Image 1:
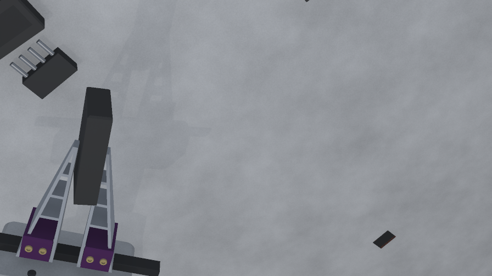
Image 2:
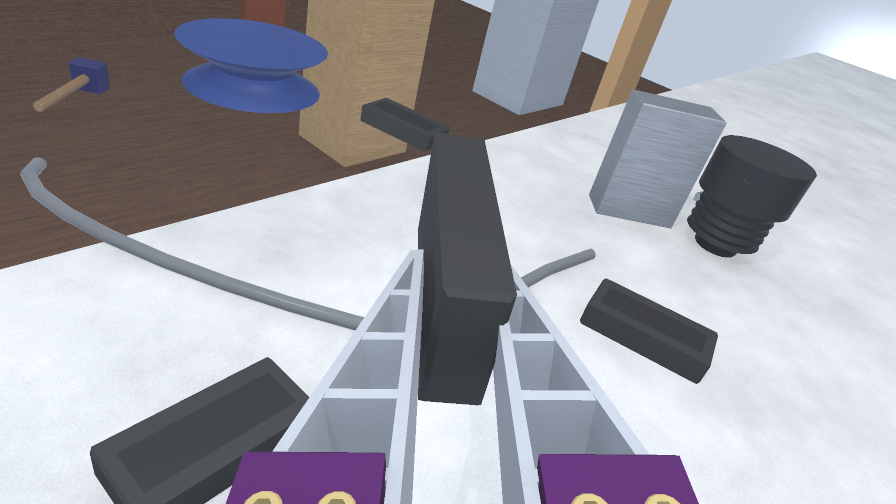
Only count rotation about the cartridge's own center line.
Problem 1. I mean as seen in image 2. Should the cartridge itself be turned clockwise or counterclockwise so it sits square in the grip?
Counterclockwise
